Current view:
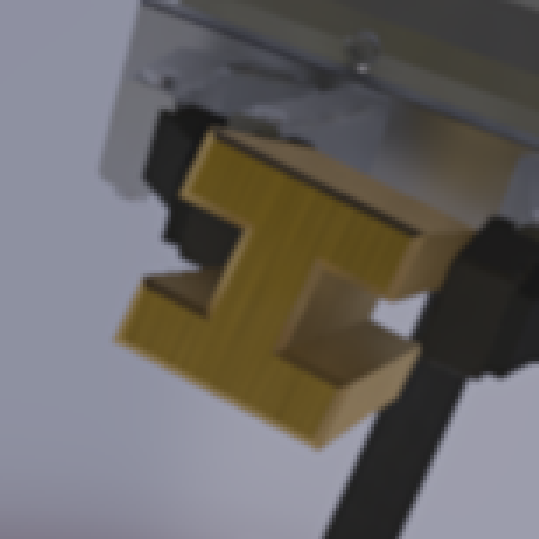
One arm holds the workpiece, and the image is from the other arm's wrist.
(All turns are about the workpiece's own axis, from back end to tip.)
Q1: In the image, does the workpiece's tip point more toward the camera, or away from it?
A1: Toward

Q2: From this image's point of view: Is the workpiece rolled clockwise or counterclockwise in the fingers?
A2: Clockwise

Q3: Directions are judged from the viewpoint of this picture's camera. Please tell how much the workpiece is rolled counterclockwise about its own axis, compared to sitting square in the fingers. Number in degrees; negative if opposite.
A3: -5.1
